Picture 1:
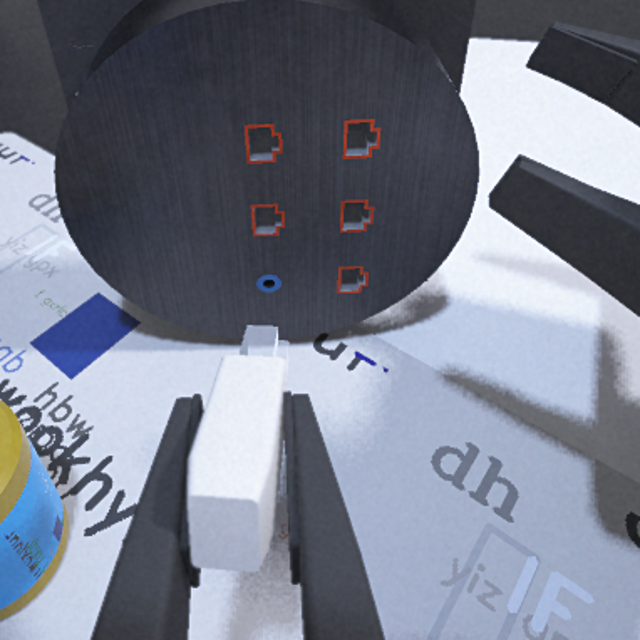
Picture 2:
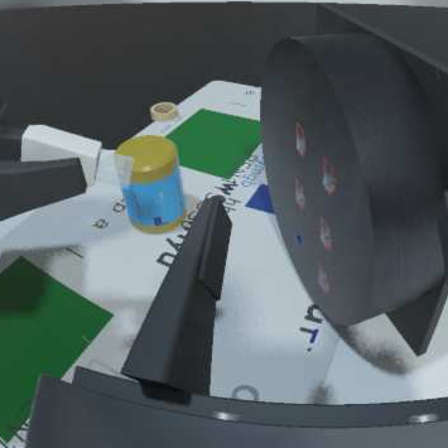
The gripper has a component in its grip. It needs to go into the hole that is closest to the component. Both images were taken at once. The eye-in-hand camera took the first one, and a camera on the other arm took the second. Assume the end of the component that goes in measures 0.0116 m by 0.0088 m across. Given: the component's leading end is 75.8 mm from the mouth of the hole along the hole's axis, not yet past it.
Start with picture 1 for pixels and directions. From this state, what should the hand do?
Tilt the component's rear end 7 deg to the right and 21 deg away from the viewer, pivoting on its tip. Move the component 3.7 mm toward the viewer. Then push it straight in.

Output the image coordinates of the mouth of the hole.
(260, 144)

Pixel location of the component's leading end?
(263, 349)

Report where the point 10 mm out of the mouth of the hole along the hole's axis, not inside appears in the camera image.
(260, 162)

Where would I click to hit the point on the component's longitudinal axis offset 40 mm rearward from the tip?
(233, 489)

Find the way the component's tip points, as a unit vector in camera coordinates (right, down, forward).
[0.11, -0.30, 0.95]

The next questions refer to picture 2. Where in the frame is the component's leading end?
(131, 173)

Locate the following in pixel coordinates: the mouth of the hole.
(300, 140)

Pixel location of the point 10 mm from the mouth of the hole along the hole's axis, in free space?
(279, 144)

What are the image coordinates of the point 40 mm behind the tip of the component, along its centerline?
(42, 148)

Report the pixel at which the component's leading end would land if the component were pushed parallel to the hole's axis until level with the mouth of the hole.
(299, 147)

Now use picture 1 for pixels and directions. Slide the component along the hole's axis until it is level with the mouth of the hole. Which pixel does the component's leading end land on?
(260, 154)

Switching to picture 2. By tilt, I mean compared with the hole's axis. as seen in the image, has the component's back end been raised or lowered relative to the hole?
it's been raised.

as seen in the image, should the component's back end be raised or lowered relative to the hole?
it should be lowered.

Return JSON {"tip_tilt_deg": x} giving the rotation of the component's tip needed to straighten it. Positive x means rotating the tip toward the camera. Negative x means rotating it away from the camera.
{"tip_tilt_deg": 6}

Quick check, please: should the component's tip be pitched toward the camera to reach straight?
Yes
